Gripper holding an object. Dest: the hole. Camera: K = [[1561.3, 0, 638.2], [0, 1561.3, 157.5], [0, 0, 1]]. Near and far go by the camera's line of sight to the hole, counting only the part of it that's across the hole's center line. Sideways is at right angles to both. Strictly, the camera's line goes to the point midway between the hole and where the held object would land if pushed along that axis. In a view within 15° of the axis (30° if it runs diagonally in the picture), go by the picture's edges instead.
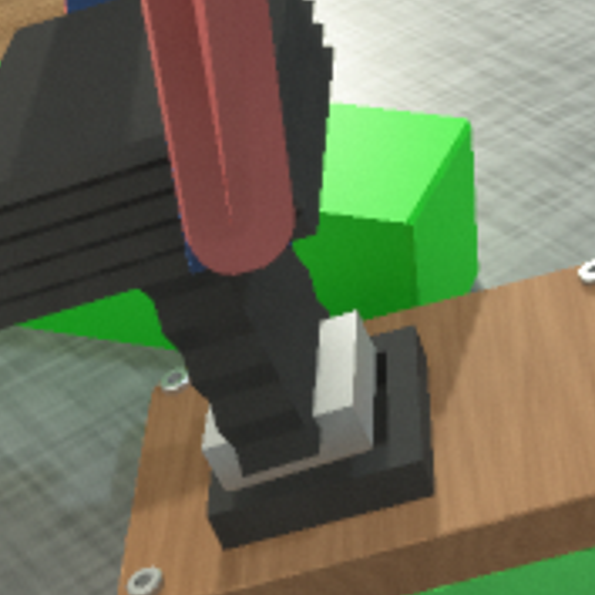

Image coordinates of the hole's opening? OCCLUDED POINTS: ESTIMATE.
[316, 414]

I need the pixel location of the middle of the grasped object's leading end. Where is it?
[305, 422]

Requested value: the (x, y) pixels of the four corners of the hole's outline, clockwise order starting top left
[249, 386], [386, 350], [388, 445], [240, 484]

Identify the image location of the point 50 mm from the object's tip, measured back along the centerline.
[185, 190]

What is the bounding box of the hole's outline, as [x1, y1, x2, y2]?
[240, 350, 388, 484]

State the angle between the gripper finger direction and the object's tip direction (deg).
15.2°

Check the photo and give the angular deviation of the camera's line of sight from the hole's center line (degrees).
52.0°

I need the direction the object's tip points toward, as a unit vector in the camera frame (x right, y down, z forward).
[0.26, 0.81, 0.52]

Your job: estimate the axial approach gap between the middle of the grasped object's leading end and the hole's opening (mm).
4.4 mm

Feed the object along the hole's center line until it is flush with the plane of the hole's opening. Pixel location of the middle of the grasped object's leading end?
[313, 440]

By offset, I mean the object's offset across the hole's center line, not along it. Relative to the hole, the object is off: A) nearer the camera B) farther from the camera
A

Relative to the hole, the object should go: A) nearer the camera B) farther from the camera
B

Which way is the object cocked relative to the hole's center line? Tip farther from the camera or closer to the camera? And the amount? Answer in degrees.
Closer, 2.3°

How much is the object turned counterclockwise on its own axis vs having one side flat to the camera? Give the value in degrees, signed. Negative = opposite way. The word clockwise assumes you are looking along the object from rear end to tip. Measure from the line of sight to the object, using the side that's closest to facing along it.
-19.9

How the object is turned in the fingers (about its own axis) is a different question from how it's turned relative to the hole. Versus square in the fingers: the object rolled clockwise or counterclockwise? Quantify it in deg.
Clockwise, 22.2°
